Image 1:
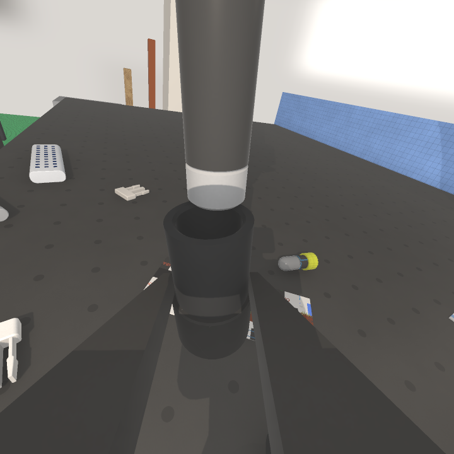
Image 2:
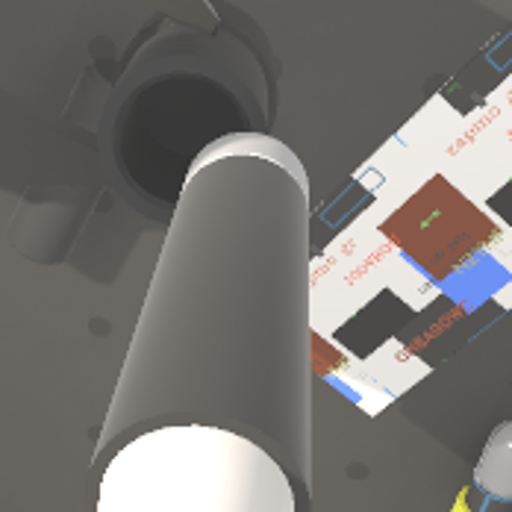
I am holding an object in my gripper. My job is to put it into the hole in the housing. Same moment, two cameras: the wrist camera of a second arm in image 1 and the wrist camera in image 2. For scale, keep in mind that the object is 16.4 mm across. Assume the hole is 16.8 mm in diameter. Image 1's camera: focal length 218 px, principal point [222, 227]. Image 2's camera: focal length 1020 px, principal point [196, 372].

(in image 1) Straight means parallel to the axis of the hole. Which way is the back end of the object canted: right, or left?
It's canted right.
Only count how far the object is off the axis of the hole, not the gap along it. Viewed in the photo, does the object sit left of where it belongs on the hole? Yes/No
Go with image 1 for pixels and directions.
No
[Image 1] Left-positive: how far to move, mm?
2.1 mm
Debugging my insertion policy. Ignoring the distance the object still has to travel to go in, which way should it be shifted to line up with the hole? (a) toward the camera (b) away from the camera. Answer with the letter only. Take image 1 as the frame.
a
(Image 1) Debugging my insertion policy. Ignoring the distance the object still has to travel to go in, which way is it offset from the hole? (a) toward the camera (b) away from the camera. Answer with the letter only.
b
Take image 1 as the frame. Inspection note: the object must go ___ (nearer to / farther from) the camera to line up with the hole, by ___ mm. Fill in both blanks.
Nearer to, 10.3 mm
